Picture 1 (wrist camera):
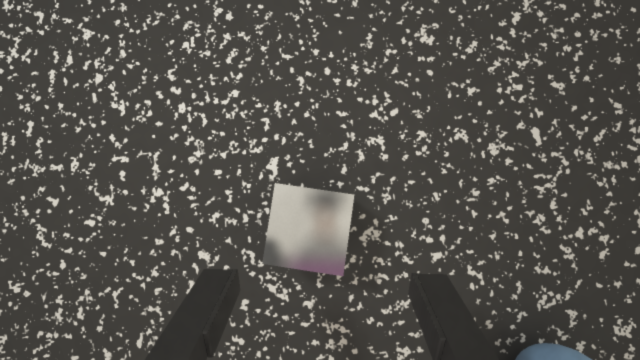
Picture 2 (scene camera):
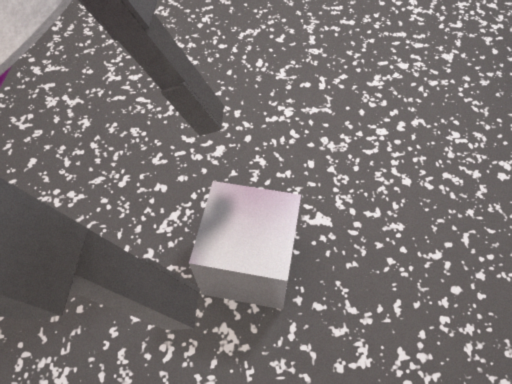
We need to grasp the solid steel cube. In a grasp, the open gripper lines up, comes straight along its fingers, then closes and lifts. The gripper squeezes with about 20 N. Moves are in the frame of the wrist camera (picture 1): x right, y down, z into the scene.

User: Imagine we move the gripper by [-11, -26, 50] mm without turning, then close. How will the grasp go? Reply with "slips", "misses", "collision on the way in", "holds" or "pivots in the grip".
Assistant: holds

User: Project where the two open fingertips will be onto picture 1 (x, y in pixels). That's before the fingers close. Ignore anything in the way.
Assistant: [246, 209] and [365, 211]

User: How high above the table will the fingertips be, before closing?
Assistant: 42 mm

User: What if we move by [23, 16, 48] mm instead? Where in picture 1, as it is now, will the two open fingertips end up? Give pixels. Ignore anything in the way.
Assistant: [298, 275] and [419, 278]

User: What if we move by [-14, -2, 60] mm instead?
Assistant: [246, 242] and [357, 244]

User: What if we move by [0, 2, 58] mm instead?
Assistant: [266, 249] and [379, 252]

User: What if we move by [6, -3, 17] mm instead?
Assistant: [260, 260] and [408, 263]
